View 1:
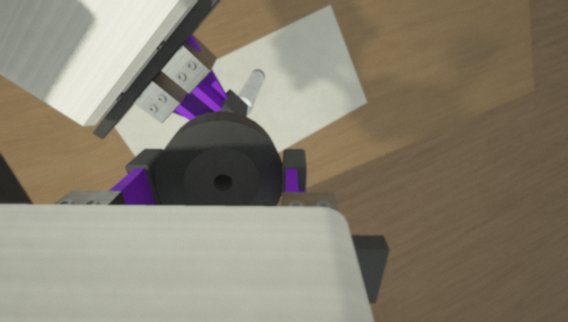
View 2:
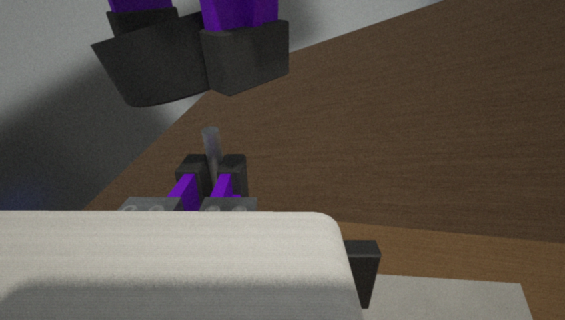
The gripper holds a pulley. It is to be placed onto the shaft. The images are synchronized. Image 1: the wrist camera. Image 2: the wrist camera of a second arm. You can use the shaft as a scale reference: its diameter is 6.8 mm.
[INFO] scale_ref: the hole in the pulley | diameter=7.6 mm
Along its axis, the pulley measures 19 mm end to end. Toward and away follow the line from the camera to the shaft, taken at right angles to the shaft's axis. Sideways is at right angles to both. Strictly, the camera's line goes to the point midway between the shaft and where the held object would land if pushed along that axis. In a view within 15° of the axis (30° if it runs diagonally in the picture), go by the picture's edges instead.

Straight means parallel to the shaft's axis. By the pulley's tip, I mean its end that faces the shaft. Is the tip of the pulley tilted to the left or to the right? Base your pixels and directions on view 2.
The tip is tilted to the right.

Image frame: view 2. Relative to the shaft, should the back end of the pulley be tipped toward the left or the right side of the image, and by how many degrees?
Toward the right side, 13 degrees

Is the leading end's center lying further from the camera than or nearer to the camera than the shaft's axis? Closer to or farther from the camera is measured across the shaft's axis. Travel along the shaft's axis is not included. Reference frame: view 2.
further

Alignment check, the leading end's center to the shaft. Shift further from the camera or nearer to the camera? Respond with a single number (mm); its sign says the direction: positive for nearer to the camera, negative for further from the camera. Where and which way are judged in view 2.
5

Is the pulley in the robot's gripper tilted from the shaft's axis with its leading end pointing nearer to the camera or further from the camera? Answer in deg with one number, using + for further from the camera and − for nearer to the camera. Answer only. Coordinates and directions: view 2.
-7

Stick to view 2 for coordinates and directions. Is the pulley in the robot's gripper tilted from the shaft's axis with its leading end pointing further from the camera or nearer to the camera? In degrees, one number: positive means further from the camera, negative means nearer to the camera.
-7

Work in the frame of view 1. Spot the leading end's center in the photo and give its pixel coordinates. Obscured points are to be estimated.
(224, 164)

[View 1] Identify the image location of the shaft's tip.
(223, 143)

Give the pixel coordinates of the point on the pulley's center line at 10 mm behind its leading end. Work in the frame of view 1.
(223, 173)

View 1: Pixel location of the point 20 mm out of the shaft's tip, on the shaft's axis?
(213, 162)

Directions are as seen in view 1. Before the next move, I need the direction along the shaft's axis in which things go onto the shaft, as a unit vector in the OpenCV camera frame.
[0.03, -0.50, 0.87]

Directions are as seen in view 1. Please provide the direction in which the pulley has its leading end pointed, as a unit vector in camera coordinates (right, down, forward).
[-0.18, -0.36, 0.91]

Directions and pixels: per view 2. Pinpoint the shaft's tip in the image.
(210, 130)

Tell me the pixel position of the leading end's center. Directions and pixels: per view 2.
(196, 77)

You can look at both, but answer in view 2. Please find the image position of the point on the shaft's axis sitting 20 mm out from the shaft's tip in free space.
(201, 80)

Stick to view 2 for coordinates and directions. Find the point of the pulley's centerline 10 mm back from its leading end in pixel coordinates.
(184, 49)

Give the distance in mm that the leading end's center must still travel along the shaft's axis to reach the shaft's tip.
20 mm

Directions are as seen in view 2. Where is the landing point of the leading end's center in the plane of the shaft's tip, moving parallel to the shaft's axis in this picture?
(205, 125)

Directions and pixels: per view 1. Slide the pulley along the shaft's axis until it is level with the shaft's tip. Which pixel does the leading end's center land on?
(232, 146)

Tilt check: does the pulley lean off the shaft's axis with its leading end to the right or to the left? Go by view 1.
left
